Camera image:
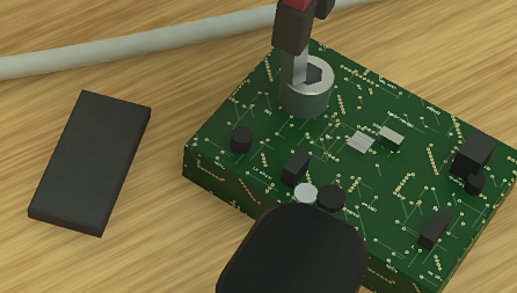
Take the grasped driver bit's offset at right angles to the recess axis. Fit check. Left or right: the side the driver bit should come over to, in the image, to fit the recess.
Right
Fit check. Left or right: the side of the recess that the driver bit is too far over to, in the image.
Left
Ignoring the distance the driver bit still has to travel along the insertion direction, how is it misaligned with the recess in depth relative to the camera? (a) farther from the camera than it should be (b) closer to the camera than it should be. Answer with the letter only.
b
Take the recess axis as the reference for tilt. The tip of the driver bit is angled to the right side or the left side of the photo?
It is angled to the right side.
